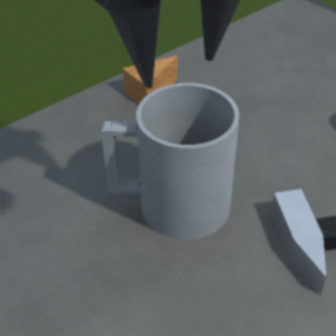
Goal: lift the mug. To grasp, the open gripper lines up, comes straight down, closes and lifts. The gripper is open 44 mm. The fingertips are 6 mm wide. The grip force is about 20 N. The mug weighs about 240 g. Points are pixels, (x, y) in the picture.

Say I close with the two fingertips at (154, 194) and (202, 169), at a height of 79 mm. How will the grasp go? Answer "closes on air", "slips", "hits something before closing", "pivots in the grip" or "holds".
hits something before closing
